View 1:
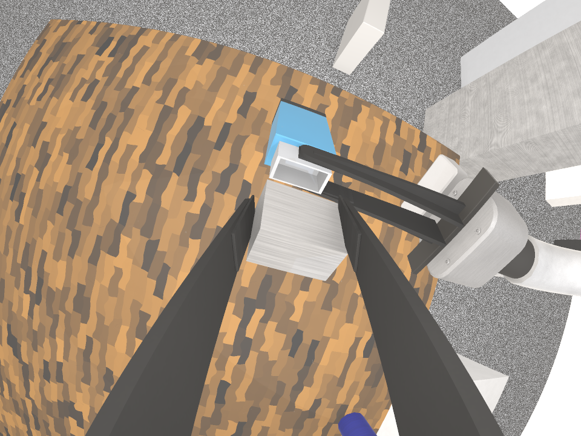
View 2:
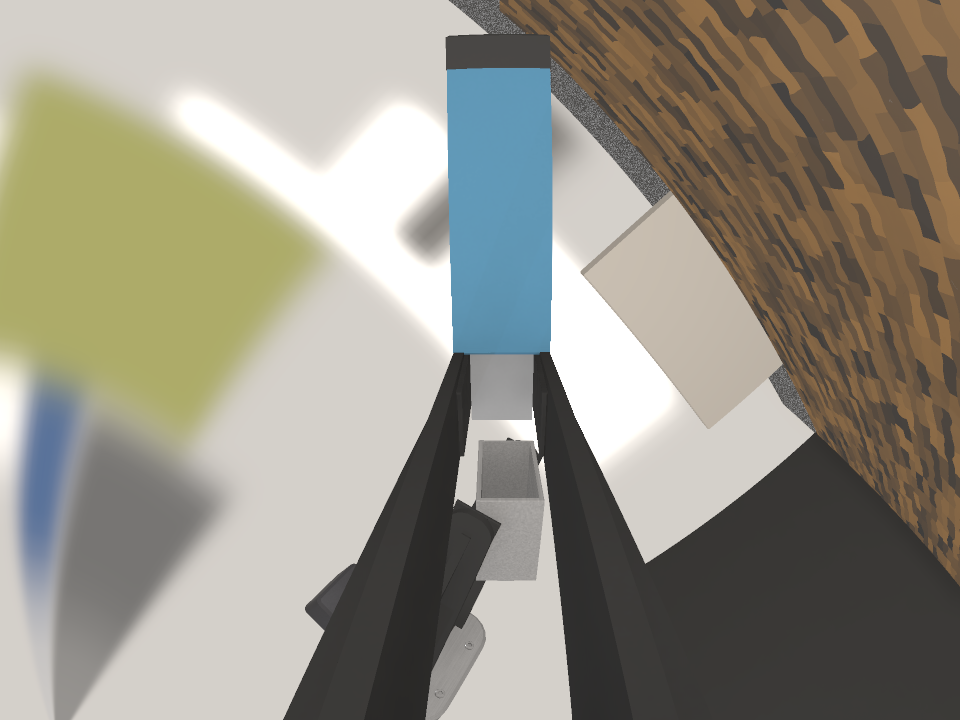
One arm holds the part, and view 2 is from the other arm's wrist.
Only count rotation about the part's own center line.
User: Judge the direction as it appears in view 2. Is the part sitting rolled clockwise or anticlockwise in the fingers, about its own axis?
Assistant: Anticlockwise
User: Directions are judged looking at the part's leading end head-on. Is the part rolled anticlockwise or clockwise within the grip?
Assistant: Anticlockwise
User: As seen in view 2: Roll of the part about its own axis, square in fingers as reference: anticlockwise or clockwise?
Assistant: Anticlockwise
